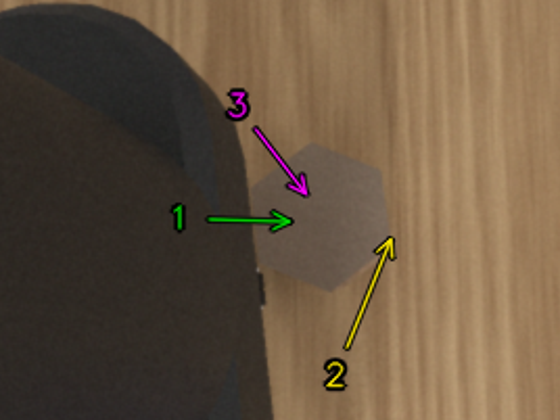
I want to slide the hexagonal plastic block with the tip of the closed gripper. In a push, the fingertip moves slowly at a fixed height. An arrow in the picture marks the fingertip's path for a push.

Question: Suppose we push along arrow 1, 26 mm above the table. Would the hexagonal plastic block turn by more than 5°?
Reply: No.
